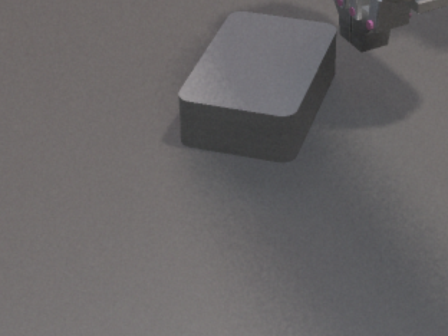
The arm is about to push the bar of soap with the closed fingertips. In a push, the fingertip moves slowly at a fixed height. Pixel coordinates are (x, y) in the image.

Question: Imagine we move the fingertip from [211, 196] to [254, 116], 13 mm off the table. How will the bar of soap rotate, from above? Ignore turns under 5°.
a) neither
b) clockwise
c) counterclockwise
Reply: a
